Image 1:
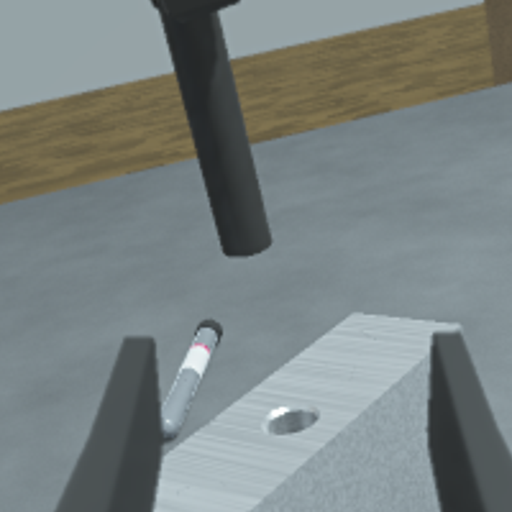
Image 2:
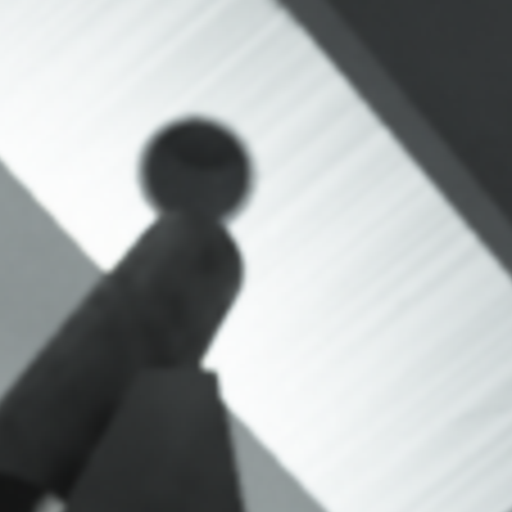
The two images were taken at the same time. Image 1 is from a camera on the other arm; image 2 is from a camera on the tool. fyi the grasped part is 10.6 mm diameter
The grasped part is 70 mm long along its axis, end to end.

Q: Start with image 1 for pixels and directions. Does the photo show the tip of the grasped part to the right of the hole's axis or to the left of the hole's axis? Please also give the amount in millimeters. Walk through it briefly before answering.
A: Tip at (247, 245), hole at (290, 419)
Gap along the axis ≈ 41.2 mm
Pushed straight in, it lands at (288, 418)
Its miss has a component of 2.1 px left
Scale that way ≈ 4.51 px/mm
Offset = 2.1 / 4.51 = 0.5 mm
Answer: 0.5 mm left
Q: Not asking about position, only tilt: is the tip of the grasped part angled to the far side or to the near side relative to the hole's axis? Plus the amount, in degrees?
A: 6° to the far side
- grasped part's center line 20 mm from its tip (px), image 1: (224, 154)
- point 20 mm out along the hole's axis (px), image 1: (271, 338)
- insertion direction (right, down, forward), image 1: [0.17, 0.88, 0.45]
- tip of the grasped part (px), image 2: (187, 269)
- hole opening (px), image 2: (196, 174)
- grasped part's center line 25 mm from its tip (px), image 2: (136, 344)
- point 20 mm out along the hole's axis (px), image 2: (188, 217)
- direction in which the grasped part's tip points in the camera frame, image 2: [0.04, -0.35, 0.94]
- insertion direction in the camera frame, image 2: [-0.07, -0.37, 0.93]
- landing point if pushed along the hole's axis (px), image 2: (204, 170)
